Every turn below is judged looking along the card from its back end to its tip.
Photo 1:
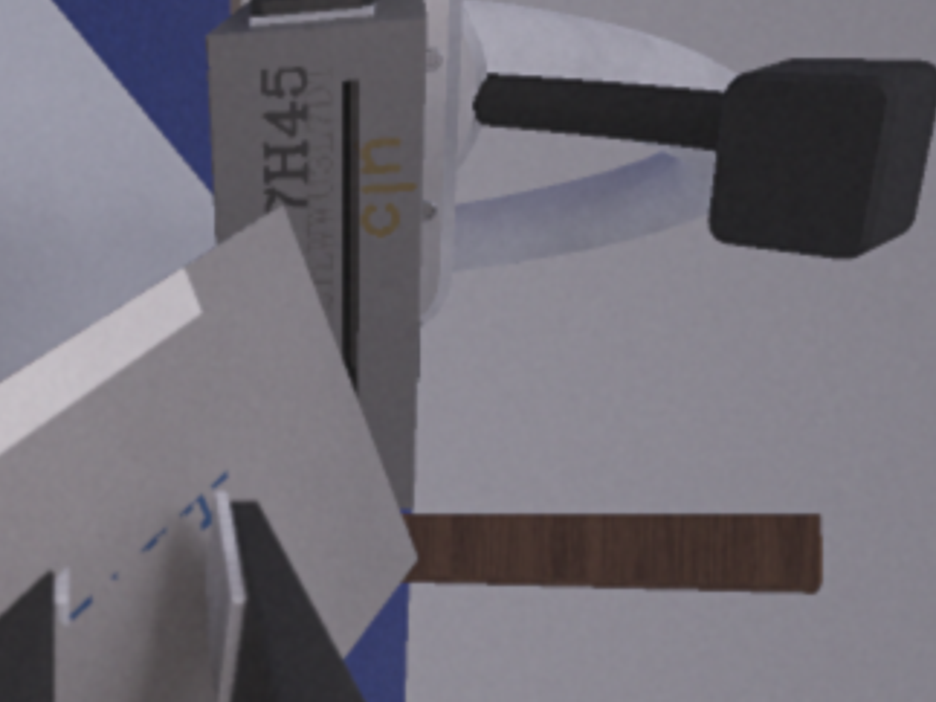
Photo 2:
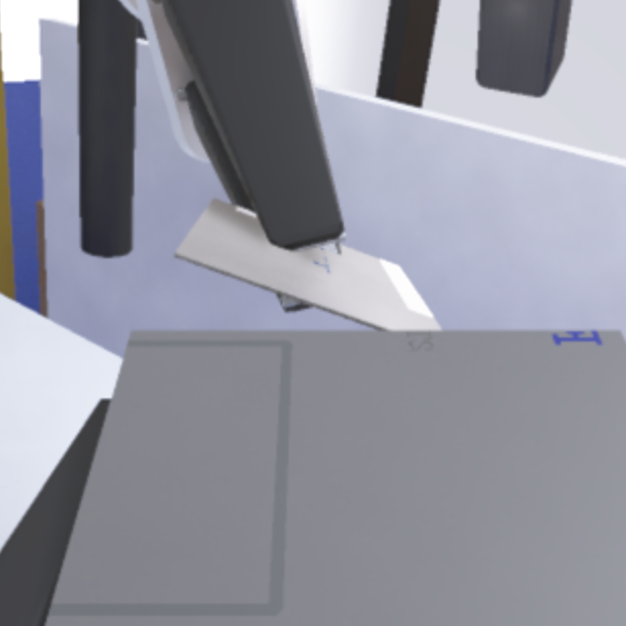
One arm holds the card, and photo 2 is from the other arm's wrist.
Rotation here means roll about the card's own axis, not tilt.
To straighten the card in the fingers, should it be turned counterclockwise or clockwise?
Clockwise
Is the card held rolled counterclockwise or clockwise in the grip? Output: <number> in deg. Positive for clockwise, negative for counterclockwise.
-29
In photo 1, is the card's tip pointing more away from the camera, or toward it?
Away
